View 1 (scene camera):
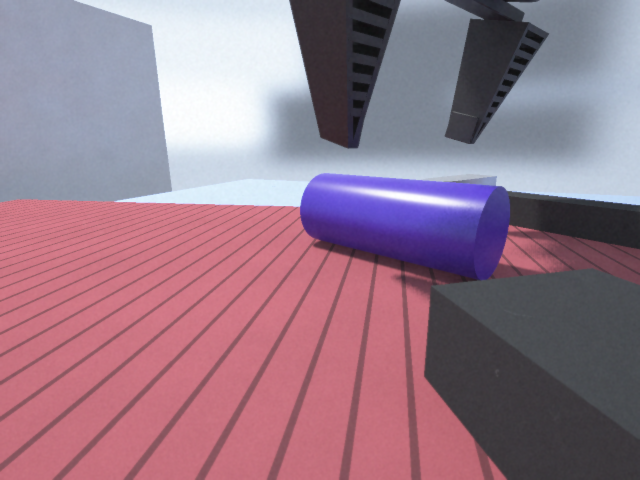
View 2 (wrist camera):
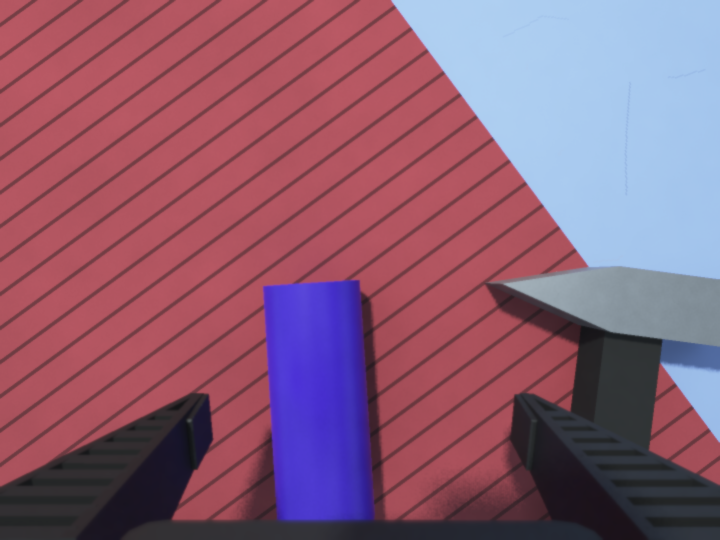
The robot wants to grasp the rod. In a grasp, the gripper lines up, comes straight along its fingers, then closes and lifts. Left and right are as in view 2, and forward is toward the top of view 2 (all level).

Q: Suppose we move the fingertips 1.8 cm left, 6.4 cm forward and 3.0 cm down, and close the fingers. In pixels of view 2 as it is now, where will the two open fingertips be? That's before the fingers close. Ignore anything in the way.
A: [194, 236] and [442, 236]

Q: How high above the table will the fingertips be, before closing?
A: 2.9 cm

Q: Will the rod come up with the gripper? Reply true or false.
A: false

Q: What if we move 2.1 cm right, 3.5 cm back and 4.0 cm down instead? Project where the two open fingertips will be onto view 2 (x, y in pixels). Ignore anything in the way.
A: [291, 468] and [528, 469]
